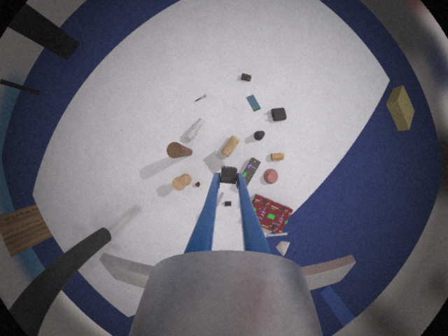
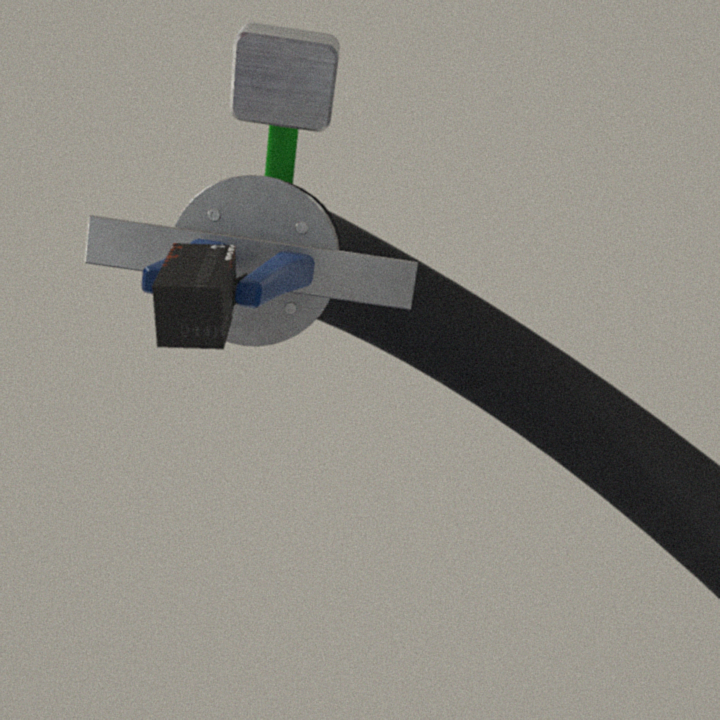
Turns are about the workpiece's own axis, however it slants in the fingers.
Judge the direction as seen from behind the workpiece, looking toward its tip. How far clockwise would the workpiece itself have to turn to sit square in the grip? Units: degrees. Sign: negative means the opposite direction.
-6
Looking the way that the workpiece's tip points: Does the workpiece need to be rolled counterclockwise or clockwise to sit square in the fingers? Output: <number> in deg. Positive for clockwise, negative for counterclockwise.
-6
